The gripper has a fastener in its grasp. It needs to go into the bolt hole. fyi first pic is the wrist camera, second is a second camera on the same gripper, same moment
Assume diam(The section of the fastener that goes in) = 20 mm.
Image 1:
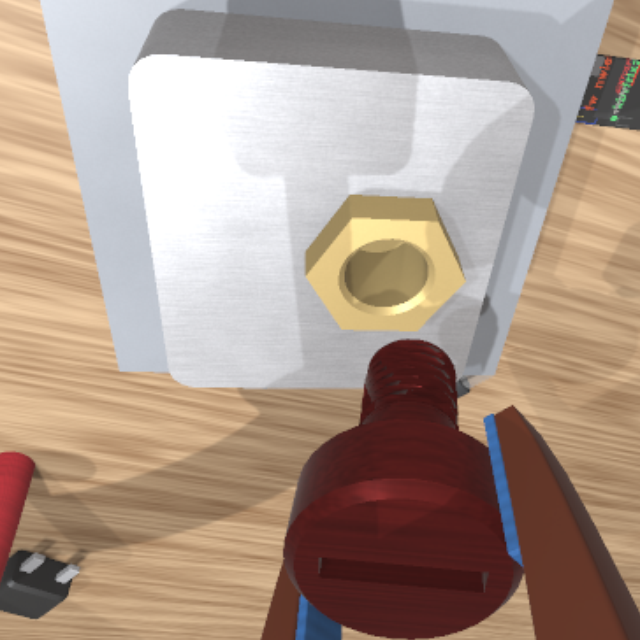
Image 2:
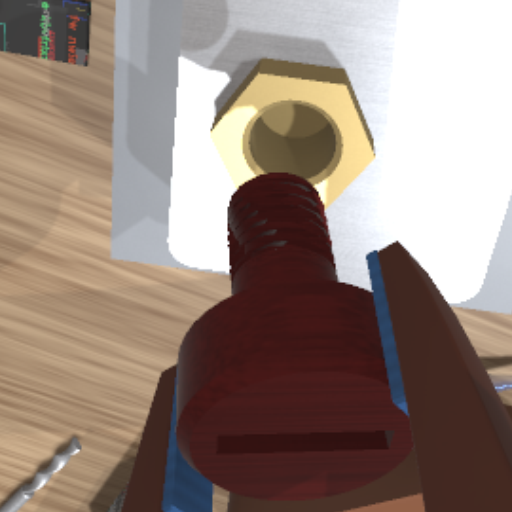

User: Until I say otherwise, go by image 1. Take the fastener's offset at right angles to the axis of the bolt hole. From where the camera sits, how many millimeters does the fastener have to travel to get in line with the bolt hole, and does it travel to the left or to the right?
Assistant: 2.0 mm, to the left
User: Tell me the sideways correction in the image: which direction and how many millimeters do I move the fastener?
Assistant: Left, 2.0 mm
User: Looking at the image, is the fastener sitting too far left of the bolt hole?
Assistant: No
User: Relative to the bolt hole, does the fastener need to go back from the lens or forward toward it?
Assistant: Forward toward the lens, 2.3 mm.
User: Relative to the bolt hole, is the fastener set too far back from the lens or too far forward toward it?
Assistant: Too far back from the lens, 2.3 mm.
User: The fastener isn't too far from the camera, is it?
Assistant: Yes, it is.
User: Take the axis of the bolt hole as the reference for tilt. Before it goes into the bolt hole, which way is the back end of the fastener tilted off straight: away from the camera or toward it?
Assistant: The back end is tilted 10.7° toward the camera.
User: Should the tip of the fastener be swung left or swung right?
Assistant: It should be swung left.
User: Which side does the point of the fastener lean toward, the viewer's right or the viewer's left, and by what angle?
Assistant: The viewer's right, 7.3°
